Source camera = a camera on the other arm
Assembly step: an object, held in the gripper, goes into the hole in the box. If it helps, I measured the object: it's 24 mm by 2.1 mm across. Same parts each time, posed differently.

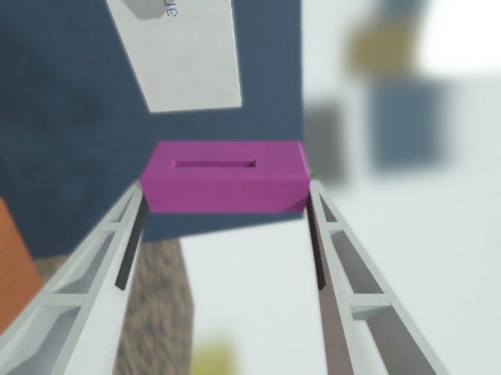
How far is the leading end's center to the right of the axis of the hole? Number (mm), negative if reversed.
-3.0
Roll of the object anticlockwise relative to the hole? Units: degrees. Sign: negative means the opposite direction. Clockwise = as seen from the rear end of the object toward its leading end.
0
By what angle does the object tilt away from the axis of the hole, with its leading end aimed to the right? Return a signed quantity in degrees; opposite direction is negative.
+5
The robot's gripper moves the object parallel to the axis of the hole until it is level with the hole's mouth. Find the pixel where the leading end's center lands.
(204, 165)

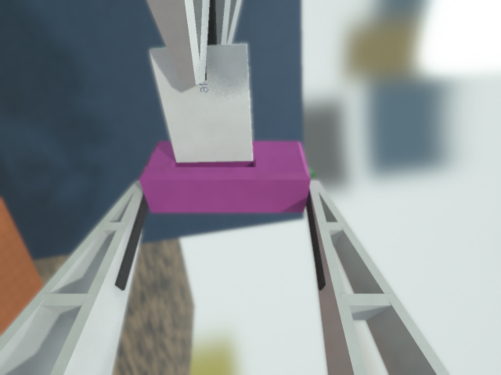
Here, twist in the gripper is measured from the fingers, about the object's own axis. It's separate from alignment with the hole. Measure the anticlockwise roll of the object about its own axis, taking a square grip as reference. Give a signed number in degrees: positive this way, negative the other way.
+25
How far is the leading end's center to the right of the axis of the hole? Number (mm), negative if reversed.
+0.3
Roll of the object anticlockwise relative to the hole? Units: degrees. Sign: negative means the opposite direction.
-2
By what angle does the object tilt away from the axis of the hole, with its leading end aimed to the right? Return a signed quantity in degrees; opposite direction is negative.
+2
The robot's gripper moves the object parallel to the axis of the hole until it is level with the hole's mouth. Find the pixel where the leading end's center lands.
(215, 162)

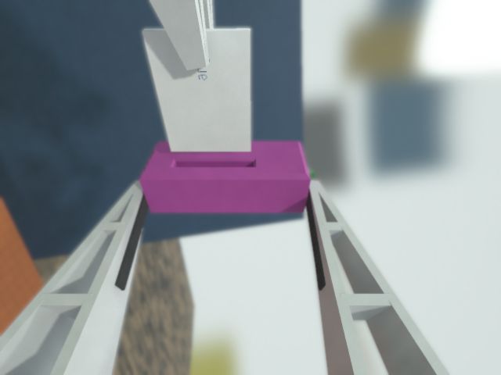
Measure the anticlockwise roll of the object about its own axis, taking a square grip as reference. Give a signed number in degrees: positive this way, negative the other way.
+3
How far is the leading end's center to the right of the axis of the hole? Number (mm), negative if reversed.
-0.3
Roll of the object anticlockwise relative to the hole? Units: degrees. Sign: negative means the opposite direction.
0
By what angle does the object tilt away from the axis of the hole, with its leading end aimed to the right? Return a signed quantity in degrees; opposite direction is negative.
0
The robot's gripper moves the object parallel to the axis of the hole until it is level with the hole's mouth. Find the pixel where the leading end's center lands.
(212, 163)

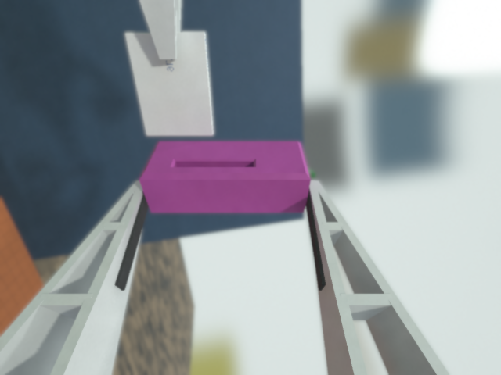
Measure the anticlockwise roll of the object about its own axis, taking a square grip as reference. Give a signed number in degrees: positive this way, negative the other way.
-10
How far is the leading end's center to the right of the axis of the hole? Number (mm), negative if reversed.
-9.6
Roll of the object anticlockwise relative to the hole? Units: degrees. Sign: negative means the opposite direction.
-2
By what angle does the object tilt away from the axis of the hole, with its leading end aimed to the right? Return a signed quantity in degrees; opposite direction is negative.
-2
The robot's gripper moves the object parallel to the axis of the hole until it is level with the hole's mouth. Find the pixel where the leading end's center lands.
(180, 137)

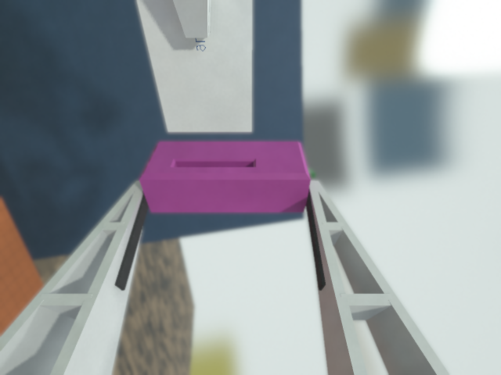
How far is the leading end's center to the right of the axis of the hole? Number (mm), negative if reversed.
0.0
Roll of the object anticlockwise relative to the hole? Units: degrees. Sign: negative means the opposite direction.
0
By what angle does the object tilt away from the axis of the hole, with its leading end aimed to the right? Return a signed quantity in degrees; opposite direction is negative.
0
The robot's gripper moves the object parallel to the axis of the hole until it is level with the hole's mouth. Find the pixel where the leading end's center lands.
(213, 162)

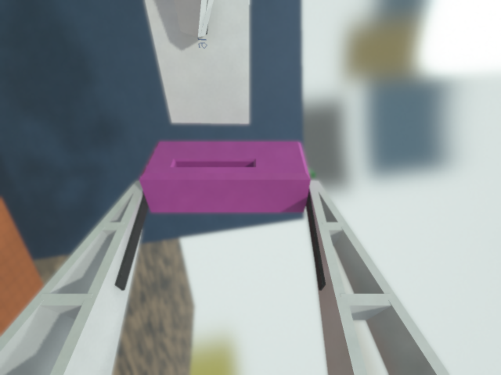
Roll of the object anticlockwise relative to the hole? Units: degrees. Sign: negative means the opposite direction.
-1
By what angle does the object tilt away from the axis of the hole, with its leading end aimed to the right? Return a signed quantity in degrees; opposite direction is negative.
0
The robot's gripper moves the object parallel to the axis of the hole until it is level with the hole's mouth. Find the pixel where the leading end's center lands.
(213, 150)

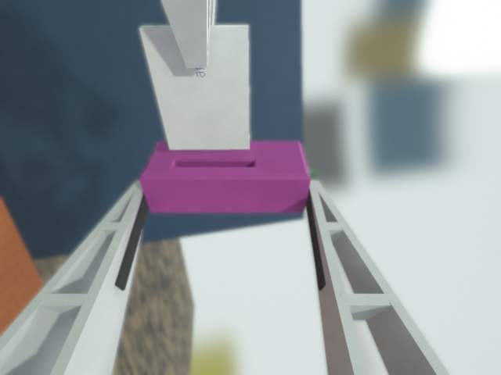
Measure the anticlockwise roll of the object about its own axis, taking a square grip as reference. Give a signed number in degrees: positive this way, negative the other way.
0
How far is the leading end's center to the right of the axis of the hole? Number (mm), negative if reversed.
-0.7
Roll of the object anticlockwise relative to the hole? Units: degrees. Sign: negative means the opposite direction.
0
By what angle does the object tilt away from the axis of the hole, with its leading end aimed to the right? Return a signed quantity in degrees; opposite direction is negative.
0
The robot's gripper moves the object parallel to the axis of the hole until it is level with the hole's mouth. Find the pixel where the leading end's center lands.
(211, 162)
